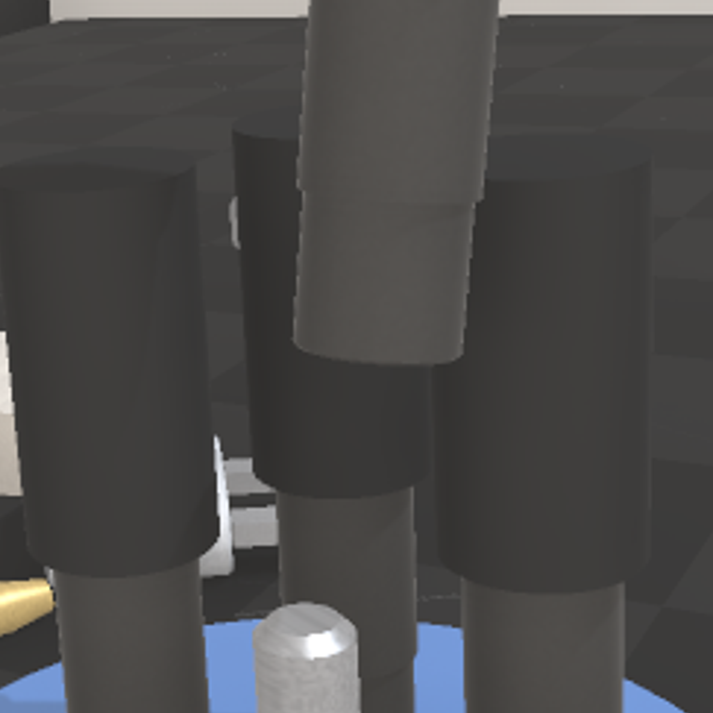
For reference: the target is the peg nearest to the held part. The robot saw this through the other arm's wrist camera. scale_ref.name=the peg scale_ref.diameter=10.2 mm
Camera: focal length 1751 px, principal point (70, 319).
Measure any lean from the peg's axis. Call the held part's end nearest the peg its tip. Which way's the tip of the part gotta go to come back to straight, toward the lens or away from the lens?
Away
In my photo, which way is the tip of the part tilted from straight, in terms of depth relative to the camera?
Toward the camera
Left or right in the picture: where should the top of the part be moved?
Left
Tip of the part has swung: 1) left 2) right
1
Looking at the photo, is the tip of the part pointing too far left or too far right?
It's pointing too far left.
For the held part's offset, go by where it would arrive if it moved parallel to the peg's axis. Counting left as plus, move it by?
8 mm
